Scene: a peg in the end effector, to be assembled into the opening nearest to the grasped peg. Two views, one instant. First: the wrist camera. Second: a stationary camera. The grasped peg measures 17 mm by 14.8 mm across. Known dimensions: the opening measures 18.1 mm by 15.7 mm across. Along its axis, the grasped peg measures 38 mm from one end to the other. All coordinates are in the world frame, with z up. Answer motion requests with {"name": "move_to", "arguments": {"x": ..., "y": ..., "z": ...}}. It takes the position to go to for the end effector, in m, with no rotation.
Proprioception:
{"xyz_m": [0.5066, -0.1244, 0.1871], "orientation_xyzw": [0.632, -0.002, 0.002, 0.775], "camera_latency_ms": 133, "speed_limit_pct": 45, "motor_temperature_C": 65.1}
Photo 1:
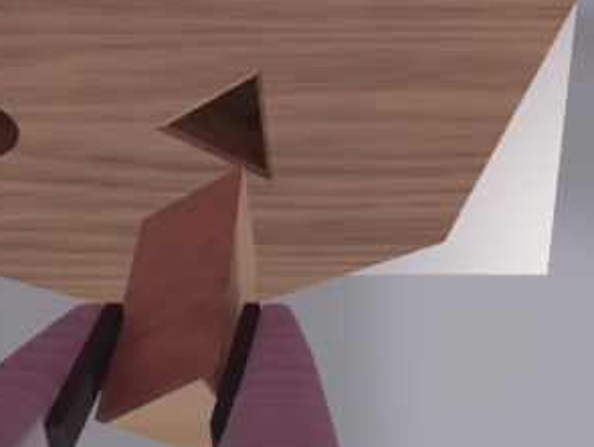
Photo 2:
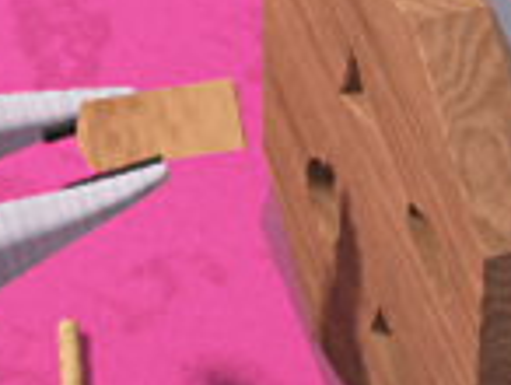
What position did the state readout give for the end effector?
[0.5066, -0.1244, 0.1871]
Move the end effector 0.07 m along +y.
{"name": "move_to", "arguments": {"x": 0.5066, "y": -0.0544, "z": 0.1871}}
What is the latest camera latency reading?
133 ms
